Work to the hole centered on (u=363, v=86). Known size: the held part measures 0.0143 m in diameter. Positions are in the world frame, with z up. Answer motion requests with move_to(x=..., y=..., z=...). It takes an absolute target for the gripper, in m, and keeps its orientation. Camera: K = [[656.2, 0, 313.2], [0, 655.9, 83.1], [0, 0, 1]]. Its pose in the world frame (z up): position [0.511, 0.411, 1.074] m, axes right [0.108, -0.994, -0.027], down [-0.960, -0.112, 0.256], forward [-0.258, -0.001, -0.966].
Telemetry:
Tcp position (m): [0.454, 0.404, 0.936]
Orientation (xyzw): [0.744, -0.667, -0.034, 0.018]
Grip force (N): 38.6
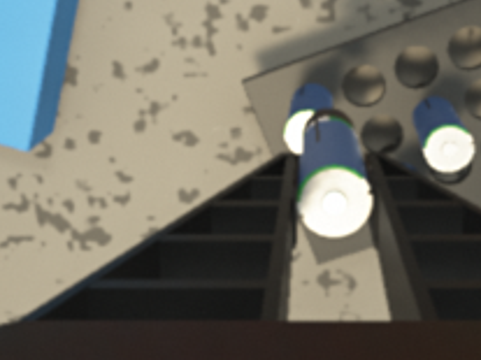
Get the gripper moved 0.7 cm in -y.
move_to(x=0.454, y=0.397, z=0.936)
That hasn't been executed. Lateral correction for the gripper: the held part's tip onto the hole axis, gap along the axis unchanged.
move_to(x=0.456, y=0.393, z=0.936)
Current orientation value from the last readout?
[0.744, -0.667, -0.034, 0.018]
